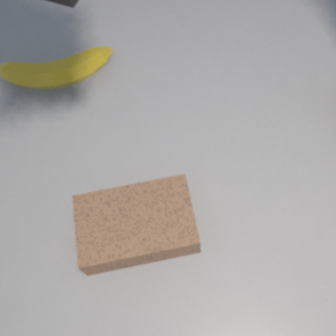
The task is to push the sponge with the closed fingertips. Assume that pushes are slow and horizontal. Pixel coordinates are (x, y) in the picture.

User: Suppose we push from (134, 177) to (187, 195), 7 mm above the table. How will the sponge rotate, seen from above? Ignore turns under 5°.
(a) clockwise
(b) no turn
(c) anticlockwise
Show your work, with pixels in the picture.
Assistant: In the picture, it goes mostly right.
The center of mass is at (136, 224).
The push's line passes above the center of mass.
Pushing right, above the center of mass, turns it clockwise.
Answer: a
